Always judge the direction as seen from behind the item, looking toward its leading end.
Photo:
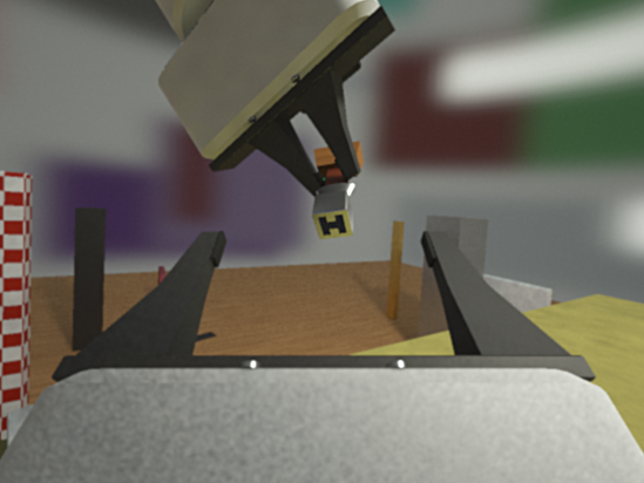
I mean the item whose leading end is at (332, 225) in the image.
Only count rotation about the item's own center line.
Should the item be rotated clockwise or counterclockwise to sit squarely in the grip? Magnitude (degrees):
27 deg clockwise
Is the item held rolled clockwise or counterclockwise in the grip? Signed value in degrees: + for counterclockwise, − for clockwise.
27
